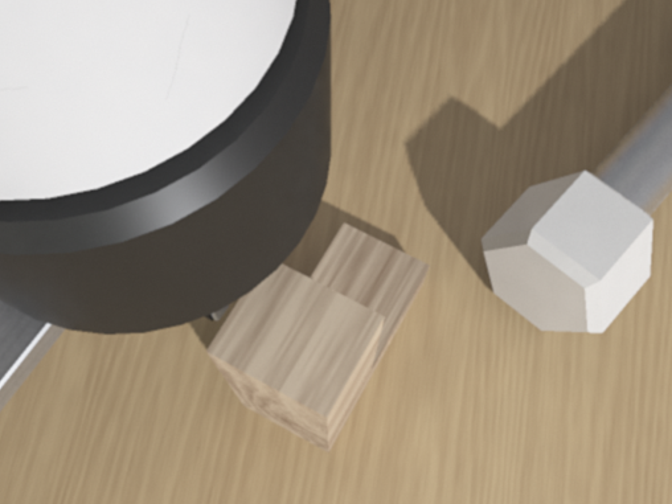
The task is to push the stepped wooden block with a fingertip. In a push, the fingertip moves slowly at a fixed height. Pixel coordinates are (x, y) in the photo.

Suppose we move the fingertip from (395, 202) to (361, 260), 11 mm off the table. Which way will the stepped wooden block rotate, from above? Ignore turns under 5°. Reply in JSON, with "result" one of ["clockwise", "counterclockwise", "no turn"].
{"result": "no turn"}
